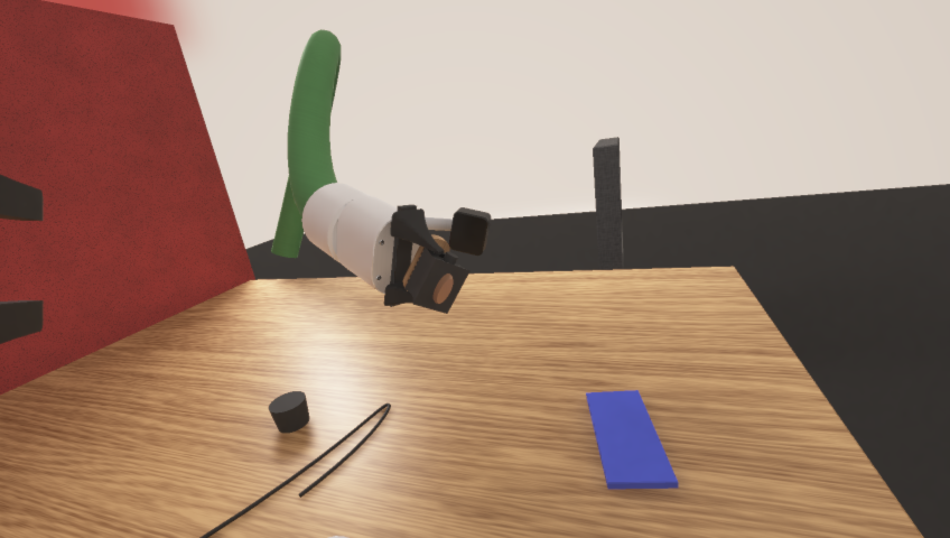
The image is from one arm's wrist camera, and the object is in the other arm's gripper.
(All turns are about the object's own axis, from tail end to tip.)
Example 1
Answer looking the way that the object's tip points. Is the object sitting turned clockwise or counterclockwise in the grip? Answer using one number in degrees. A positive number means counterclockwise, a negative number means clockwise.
20.0
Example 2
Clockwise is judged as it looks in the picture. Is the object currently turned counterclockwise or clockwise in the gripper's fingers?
clockwise
